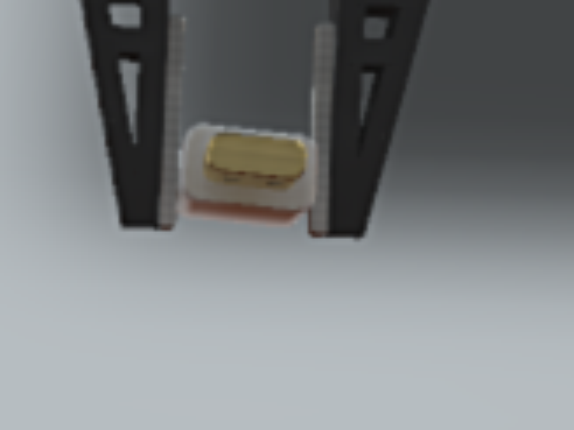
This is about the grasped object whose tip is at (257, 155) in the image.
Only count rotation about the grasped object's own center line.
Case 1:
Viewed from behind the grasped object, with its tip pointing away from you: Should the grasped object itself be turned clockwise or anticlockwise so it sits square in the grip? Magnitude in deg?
Clockwise, 4°
